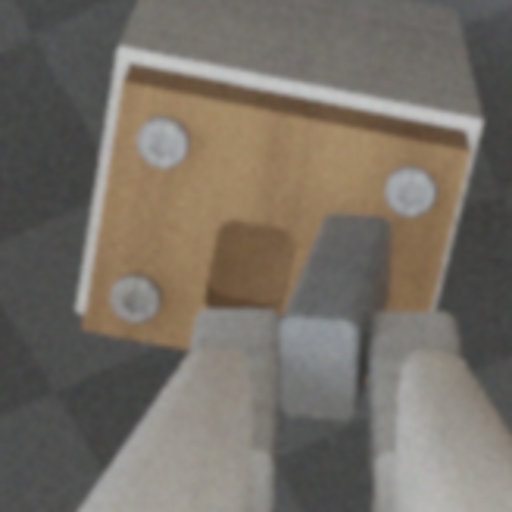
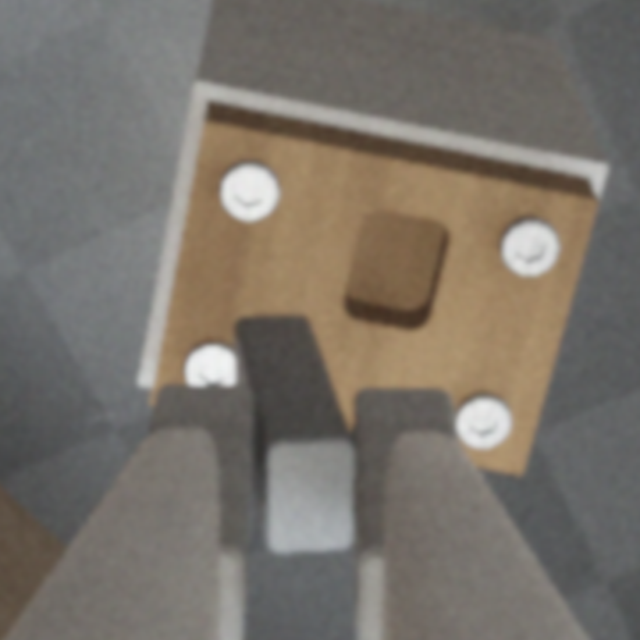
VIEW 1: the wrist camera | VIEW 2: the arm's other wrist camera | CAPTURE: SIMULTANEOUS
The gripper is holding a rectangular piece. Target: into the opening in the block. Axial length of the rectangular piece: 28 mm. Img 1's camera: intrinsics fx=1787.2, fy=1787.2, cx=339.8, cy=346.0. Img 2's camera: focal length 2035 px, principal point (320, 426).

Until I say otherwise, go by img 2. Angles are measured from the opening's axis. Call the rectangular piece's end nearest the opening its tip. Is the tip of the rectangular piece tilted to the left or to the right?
The tip is tilted to the left.
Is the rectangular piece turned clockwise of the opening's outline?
No.
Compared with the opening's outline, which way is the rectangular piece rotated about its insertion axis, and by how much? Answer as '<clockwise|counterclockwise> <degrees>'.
counterclockwise 11
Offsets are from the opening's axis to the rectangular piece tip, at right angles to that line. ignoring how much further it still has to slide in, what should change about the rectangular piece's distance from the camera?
make it closer
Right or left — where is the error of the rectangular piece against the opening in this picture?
Left
